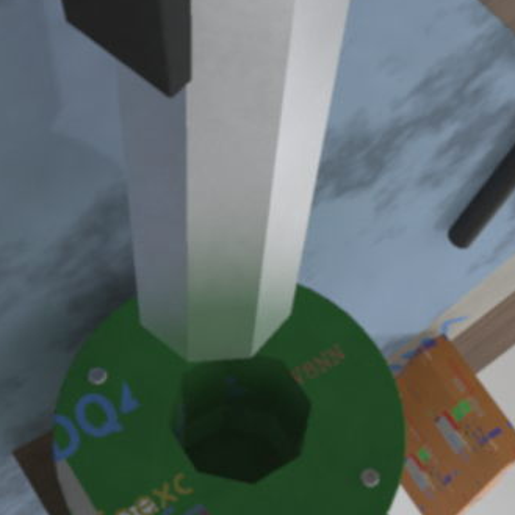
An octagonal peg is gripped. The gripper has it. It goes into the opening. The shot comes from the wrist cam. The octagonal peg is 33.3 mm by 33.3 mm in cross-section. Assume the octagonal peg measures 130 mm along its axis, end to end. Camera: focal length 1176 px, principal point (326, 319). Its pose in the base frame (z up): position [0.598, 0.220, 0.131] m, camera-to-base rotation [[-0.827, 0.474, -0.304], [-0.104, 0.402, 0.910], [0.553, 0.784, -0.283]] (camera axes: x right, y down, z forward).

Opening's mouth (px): (240, 414)
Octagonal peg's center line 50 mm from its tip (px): (218, 180)
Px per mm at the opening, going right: 4.0
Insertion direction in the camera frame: [-0.10, 0.40, 0.91]
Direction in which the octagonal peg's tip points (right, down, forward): [-0.10, 0.40, 0.91]
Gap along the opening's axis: 40.4 mm
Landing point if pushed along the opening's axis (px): (210, 359)
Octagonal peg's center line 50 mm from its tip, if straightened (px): (218, 180)

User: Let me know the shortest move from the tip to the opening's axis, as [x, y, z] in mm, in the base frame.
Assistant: [1.4, 0.0, 16.6]

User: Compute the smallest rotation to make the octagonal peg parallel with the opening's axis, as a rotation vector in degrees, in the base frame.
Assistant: [0, 0, 0]

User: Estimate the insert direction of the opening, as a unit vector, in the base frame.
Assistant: [0.00, 1.00, 0.00]

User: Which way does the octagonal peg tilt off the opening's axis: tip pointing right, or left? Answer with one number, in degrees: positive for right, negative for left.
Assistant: 0

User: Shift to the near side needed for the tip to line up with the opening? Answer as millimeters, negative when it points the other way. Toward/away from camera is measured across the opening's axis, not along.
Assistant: 14.3

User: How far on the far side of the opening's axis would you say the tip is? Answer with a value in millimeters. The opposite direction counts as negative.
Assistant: 14.3
